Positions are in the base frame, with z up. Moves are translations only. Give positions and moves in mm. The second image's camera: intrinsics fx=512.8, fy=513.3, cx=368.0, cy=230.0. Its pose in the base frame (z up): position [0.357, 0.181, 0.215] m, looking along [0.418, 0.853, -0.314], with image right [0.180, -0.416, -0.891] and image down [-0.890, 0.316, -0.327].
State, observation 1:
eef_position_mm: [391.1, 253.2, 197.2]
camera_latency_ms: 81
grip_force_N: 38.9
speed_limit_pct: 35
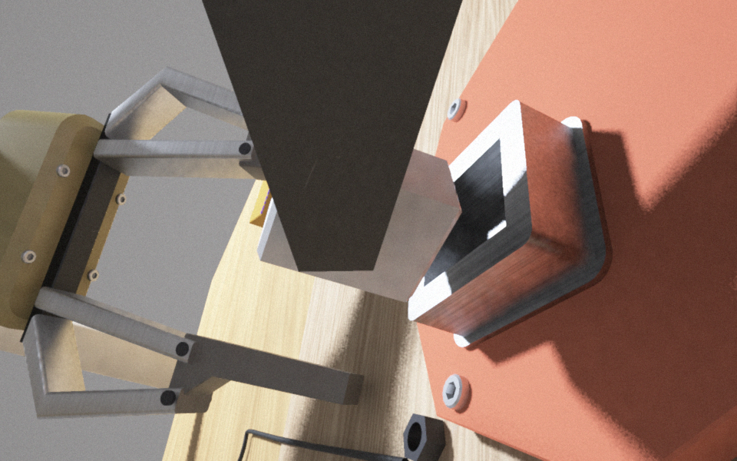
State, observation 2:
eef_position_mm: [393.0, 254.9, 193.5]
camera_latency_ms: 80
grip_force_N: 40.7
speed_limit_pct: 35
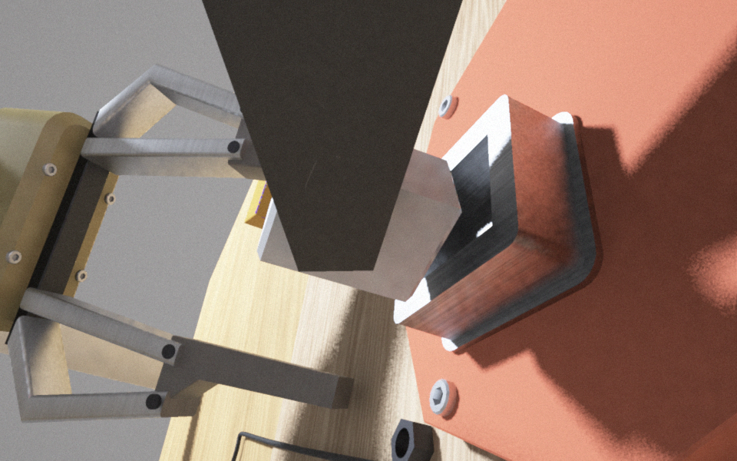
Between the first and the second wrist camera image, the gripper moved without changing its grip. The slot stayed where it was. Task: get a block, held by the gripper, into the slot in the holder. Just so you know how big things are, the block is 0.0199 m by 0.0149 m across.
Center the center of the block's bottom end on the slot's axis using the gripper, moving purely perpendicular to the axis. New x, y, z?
[398.7, 257.0, 193.5]

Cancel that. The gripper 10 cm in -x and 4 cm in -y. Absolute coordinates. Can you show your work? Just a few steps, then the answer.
Now at [393.0, 254.9, 193.5]
Move by [-100.0, -40.0, 0.0]
x: 393.0 - 100.0 = 293.0
y: 254.9 - 40.0 = 214.9
z: 193.5 + 0.0 = 193.5
Final answer: [293.0, 214.9, 193.5]
